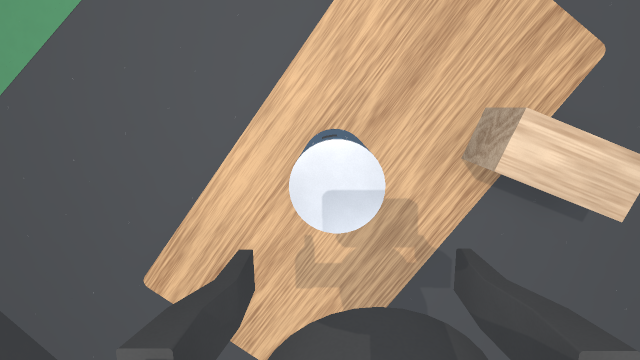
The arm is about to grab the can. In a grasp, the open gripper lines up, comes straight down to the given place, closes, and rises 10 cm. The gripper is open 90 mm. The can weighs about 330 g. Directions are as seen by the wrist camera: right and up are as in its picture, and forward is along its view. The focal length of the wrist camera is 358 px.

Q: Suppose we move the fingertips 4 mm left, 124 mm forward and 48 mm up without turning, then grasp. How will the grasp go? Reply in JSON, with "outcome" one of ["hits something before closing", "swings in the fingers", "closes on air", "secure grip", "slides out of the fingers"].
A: {"outcome": "secure grip"}

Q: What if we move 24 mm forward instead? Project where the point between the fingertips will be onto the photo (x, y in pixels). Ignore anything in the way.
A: (349, 258)

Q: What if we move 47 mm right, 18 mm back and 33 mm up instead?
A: (474, 199)

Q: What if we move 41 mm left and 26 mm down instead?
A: (263, 327)
